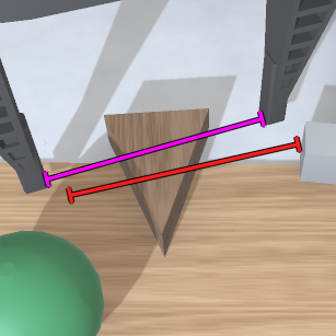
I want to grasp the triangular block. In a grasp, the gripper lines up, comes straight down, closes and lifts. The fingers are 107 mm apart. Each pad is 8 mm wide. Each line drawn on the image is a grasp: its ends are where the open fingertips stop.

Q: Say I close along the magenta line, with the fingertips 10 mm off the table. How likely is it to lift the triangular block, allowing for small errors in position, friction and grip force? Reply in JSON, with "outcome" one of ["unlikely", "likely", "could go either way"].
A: {"outcome": "likely"}
